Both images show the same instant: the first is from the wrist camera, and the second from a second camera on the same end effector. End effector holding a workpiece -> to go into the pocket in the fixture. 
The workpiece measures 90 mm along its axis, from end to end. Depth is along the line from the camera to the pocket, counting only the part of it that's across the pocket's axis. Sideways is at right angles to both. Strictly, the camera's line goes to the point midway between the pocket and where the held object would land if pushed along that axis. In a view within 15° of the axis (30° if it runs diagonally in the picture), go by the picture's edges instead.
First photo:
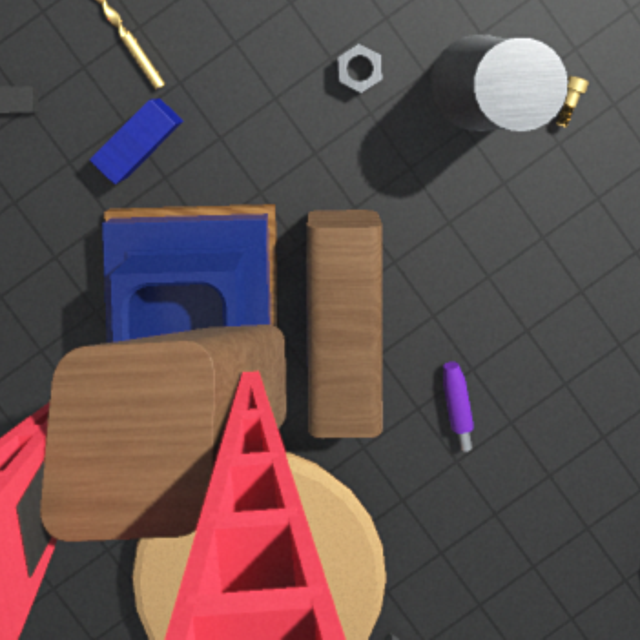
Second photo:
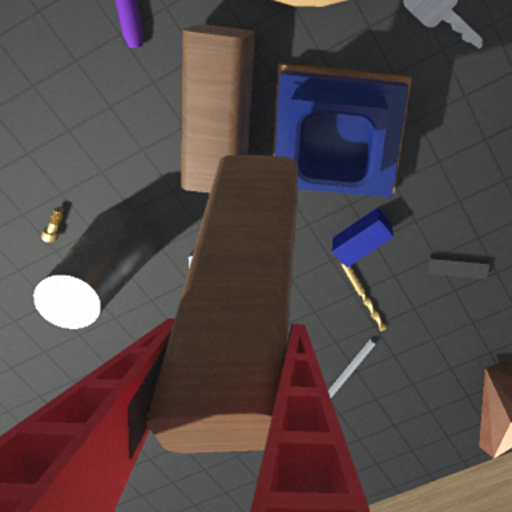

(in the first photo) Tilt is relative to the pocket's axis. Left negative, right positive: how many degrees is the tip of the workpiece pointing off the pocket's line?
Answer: 13.0°
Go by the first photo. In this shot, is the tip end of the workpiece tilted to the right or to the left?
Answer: It's tilted to the right.
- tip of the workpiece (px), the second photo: [260, 181]
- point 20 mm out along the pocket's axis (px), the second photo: [333, 165]
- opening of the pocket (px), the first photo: [174, 334]
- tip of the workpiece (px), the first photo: [237, 378]
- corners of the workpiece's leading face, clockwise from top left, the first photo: [190, 328], [284, 323], [286, 431], [188, 435]
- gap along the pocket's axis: 39.8 mm
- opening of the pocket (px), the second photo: [335, 149]
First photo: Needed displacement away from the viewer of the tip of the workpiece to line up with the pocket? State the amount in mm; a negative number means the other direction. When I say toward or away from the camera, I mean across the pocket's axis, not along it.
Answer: 15.0
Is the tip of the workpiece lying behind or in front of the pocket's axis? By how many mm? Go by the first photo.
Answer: 15.0 mm in front
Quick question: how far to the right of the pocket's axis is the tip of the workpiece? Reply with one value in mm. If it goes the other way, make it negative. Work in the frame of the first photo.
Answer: 27.3
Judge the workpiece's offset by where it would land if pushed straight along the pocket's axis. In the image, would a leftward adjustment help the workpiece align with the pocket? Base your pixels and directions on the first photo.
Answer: Yes
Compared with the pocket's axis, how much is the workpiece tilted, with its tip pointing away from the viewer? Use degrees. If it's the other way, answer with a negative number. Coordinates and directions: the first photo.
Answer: 17.7
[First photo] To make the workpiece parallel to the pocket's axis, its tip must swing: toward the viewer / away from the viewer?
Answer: toward
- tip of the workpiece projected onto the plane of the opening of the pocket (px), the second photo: [275, 147]
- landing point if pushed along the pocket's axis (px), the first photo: [252, 327]
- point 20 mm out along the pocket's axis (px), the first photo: [160, 358]
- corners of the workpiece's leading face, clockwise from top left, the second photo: [216, 154], [297, 155], [298, 206], [225, 205]
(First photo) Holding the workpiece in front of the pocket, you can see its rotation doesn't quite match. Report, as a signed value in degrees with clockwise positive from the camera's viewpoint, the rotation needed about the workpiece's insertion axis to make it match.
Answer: +2.4 degrees
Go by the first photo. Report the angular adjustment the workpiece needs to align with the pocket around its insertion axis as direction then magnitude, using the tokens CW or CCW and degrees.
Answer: CW 2.4
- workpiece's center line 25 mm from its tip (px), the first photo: [217, 388]
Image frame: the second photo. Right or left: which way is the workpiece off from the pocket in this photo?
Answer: It's off to the left.
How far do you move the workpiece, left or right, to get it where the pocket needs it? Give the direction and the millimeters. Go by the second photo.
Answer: 30.4 mm right
